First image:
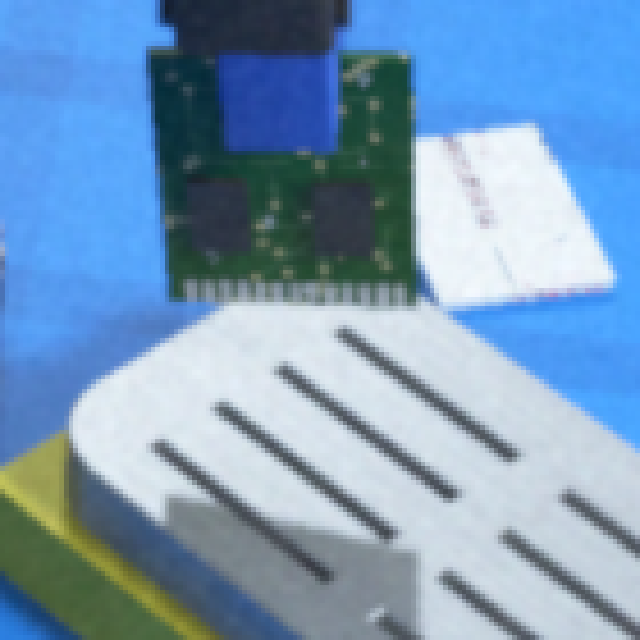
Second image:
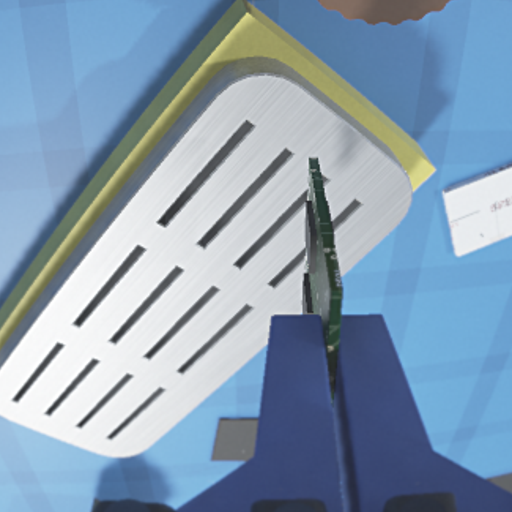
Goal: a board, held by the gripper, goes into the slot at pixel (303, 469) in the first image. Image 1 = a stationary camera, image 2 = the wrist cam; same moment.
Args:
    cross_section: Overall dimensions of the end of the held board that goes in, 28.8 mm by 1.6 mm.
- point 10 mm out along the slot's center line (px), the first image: (311,406)
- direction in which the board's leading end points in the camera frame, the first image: [0.09, 0.61, 0.79]

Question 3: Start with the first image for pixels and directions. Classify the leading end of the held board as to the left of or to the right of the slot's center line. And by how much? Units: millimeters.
4 mm left

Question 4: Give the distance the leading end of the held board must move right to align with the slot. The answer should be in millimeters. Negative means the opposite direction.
4
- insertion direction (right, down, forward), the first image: [-0.05, 0.70, 0.71]

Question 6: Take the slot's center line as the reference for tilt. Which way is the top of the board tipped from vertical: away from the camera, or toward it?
toward
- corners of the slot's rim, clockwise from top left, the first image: (209,406), (221,399), (399,533), (387,541)
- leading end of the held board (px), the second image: (310,228)
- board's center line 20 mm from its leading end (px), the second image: (318,291)
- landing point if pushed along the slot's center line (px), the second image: (295,183)
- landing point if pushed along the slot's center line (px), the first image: (280,402)
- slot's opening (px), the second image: (242,201)

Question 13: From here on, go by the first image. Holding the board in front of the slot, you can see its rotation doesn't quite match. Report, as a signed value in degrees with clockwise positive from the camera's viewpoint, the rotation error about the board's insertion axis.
-41 degrees

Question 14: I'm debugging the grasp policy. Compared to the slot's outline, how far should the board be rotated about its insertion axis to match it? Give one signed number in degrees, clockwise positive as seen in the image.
41°
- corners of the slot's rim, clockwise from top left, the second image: (286,148), (293,153), (203,248), (196,244)

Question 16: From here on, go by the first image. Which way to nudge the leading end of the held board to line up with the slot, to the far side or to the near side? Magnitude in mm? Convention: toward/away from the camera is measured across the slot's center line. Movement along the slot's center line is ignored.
11 mm to the near side

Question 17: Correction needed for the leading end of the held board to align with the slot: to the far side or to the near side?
near side
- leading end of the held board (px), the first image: (293,301)

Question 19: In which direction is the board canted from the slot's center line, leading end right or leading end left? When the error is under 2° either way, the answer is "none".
right

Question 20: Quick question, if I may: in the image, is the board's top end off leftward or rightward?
It is off 7° leftward.
